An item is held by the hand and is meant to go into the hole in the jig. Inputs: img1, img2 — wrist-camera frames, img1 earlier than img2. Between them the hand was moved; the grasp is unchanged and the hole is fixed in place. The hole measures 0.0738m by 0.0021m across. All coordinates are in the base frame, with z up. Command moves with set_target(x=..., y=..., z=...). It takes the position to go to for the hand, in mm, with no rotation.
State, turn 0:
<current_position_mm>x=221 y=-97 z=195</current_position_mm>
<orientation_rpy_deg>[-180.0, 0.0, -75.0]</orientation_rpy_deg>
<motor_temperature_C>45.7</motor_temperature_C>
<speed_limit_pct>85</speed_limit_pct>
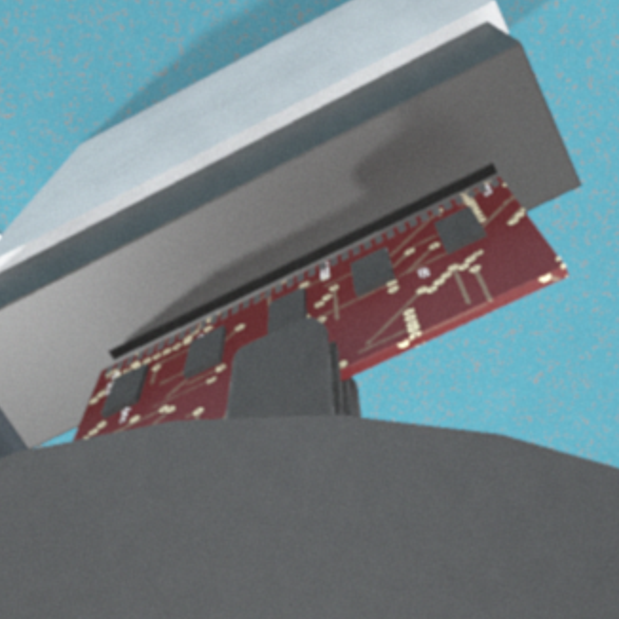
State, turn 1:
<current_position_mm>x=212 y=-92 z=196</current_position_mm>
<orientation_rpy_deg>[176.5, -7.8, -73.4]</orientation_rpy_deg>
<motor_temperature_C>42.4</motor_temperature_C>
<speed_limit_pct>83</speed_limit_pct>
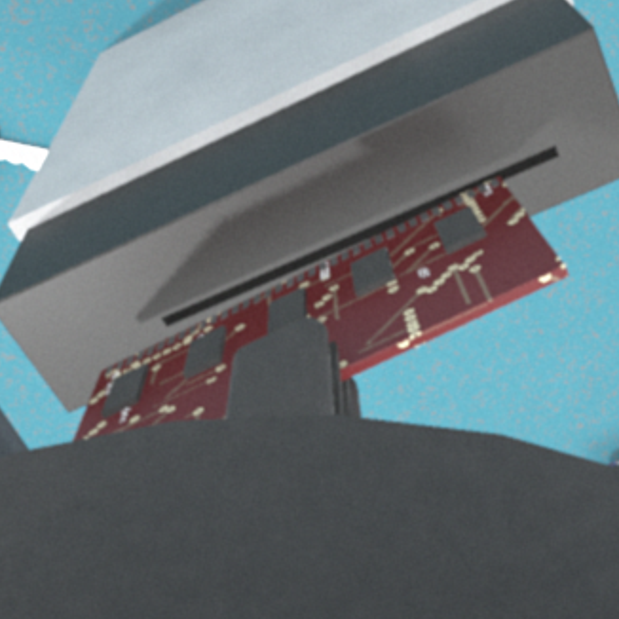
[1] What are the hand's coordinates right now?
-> x=212 y=-92 z=196
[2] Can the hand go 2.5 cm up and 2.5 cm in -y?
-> set_target(x=212, y=-117, z=221)
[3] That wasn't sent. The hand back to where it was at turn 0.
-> set_target(x=221, y=-97, z=195)
